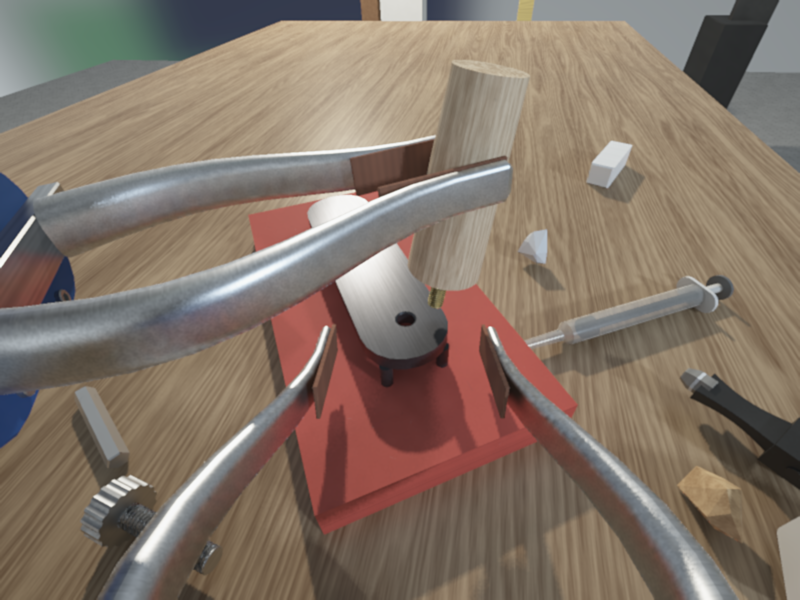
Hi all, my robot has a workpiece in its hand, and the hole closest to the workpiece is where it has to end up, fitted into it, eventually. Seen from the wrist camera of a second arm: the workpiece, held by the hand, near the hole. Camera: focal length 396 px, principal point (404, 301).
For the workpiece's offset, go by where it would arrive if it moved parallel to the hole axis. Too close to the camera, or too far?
Too far.

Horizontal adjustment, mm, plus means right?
-11.3 mm

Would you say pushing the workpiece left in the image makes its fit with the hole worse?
No

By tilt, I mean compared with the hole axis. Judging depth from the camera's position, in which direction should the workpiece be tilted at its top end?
Toward the camera's position

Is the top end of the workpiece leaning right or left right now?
Right

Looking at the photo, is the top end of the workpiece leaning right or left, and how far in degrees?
Right, 9°
